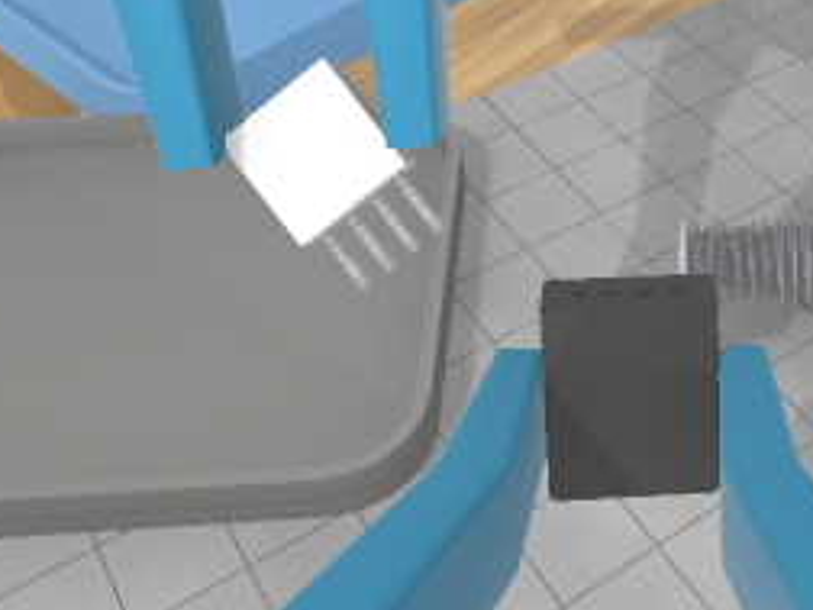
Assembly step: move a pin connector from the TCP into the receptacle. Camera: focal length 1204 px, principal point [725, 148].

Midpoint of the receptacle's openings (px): [628, 291]
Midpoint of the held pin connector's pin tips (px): [404, 259]
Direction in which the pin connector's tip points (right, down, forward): [0.62, 0.79, 0.00]
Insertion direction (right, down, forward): [0.01, 0.96, 0.27]
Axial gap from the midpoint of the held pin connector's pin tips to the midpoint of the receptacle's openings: 4 mm
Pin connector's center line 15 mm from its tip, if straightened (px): [393, 130]
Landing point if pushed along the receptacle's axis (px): [407, 290]
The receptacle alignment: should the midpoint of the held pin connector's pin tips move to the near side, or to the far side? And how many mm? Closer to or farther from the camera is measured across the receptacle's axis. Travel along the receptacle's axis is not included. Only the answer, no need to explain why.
Near side, 6 mm
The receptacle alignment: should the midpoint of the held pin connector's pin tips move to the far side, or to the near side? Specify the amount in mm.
Near side, 6 mm
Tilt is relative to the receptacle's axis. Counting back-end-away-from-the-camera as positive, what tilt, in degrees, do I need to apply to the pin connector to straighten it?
-23 degrees
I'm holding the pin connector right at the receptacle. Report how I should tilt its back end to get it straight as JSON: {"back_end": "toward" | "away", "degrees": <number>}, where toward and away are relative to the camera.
{"back_end": "toward", "degrees": 23}
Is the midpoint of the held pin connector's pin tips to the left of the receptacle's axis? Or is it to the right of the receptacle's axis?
Left
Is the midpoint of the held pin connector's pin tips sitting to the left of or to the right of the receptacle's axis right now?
Left
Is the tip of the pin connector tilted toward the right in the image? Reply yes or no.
yes
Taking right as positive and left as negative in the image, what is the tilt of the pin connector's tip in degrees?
34°
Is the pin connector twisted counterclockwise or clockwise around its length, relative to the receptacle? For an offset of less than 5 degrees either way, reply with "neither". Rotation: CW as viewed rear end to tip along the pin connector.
neither
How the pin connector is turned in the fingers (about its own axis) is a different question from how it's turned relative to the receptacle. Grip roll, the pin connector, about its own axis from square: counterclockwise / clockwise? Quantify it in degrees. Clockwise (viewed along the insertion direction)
Clockwise, 7 degrees
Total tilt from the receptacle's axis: 40 degrees
